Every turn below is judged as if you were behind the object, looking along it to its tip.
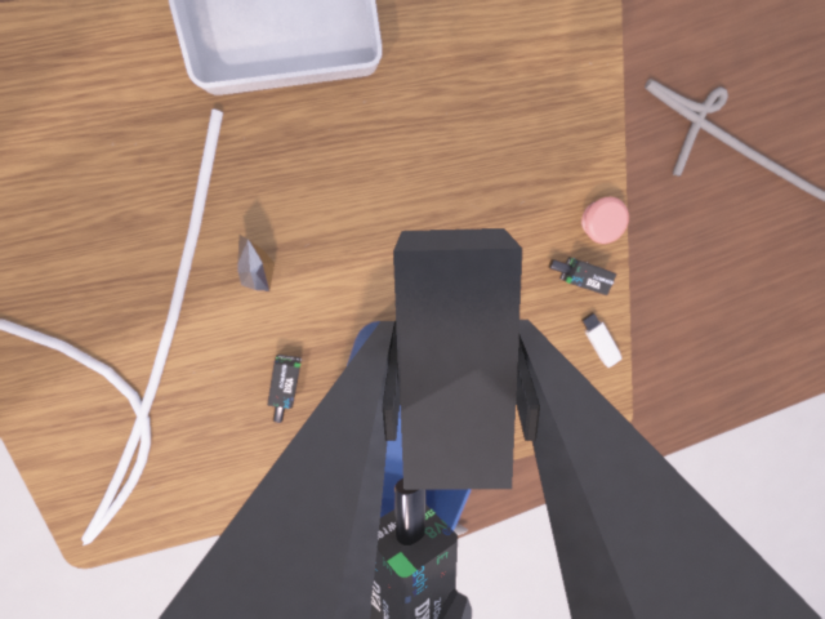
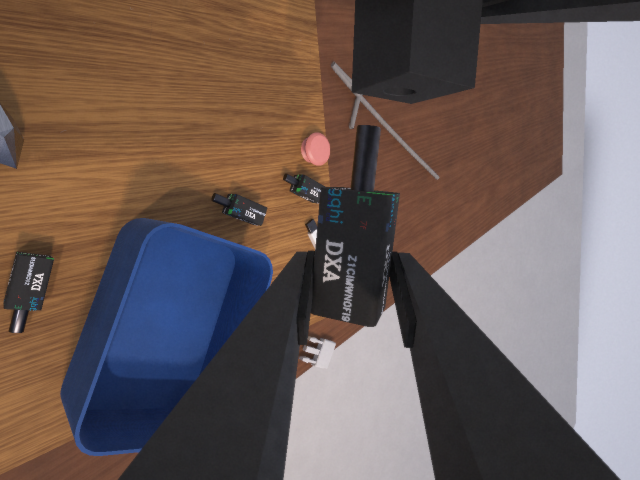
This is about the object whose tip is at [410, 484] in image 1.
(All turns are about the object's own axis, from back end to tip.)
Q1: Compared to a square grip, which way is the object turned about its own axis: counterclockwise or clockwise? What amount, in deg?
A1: 16.1° counterclockwise
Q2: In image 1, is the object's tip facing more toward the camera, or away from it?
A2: toward
